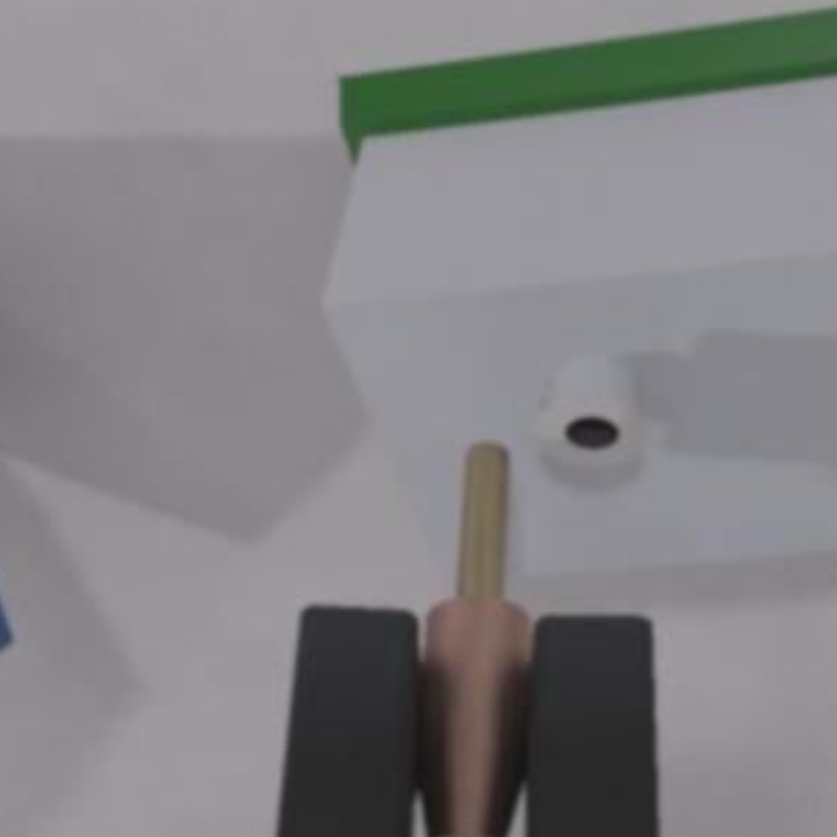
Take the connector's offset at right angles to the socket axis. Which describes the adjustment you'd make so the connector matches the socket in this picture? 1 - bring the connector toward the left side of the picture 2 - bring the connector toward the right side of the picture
2
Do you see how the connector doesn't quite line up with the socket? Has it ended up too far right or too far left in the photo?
It's ended up too far left.
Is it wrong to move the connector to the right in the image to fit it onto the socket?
No
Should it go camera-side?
Yes.
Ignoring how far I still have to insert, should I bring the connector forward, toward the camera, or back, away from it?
I should bring it forward.
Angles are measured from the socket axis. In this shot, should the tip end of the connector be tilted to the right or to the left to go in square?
It should be tilted to the right.
